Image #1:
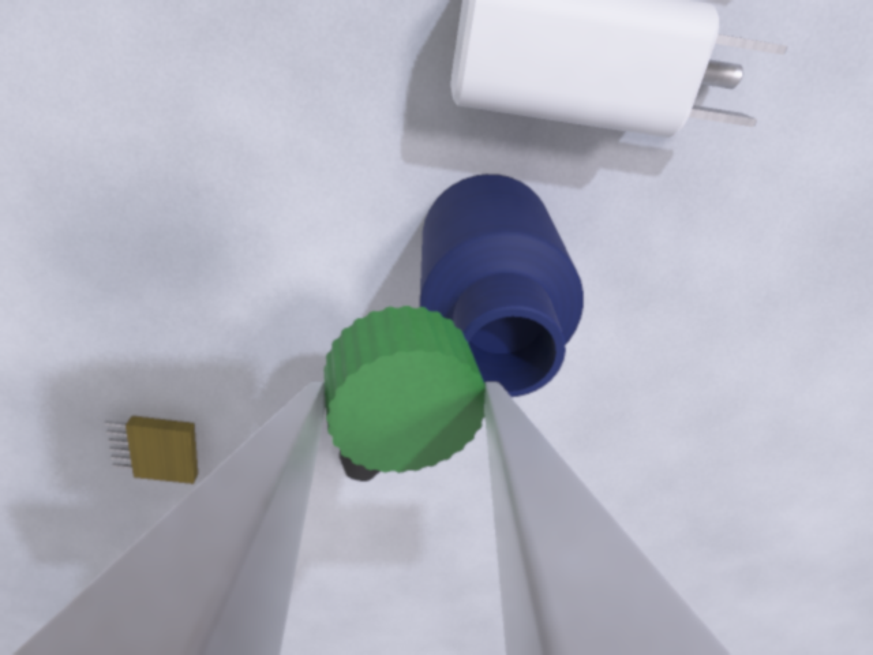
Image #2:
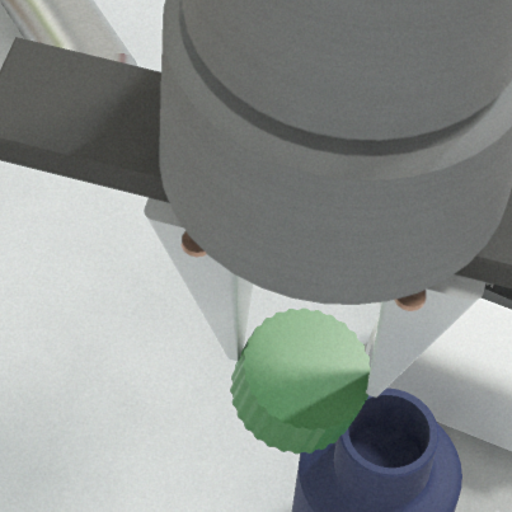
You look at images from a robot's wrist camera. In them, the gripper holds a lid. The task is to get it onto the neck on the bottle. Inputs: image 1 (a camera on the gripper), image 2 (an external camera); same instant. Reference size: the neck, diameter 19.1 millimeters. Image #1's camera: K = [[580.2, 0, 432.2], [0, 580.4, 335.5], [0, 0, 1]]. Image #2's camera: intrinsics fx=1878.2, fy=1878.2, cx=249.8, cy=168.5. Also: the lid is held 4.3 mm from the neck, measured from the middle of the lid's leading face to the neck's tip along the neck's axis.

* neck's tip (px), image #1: [510, 355]
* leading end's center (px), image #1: [398, 368]
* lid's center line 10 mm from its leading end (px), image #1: [407, 407]
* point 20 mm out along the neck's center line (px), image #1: [526, 432]
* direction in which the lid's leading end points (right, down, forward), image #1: [-0.19, -0.56, 0.81]
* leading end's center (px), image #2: [293, 393]
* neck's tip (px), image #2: [389, 431]
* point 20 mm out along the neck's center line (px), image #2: [400, 378]
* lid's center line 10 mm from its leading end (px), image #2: [305, 372]
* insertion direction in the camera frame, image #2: [-0.05, 0.59, 0.81]
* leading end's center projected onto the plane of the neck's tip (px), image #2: [291, 404]
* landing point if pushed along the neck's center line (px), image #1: [399, 354]
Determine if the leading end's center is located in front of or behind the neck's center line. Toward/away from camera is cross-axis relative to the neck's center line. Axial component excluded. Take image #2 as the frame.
behind
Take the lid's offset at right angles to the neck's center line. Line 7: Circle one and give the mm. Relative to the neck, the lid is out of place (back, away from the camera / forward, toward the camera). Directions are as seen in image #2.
Back, away from the camera, 1.9 mm
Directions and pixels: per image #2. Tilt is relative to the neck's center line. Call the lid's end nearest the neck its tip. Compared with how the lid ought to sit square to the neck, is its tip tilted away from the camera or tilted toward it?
Away from the camera
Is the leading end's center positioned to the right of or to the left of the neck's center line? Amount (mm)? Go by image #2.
19.2 mm left
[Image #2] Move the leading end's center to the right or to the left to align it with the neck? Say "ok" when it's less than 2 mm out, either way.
right
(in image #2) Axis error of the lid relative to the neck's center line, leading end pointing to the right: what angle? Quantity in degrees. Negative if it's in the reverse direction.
-10
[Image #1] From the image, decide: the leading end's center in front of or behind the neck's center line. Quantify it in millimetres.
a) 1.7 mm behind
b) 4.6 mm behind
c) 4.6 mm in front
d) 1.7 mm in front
d
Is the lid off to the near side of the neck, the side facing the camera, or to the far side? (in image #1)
near
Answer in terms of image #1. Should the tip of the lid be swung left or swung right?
It should be swung right.
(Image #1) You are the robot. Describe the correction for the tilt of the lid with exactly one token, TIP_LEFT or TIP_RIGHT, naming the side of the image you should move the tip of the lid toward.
TIP_RIGHT
